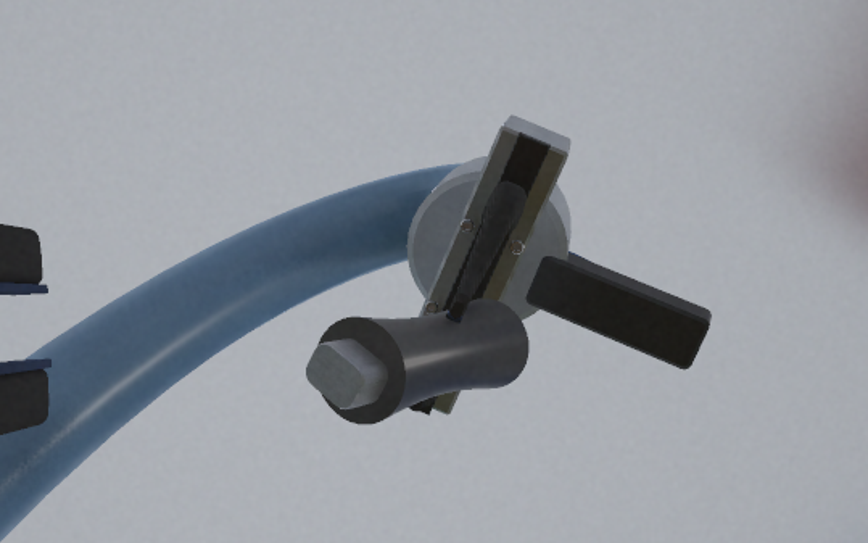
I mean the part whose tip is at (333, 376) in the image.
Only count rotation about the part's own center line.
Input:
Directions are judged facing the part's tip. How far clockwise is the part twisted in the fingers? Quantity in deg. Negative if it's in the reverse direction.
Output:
6

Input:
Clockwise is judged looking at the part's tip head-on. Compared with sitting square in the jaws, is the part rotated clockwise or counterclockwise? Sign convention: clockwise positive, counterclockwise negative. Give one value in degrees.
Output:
6

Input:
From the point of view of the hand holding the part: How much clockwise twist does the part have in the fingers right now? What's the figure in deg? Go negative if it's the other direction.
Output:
-6
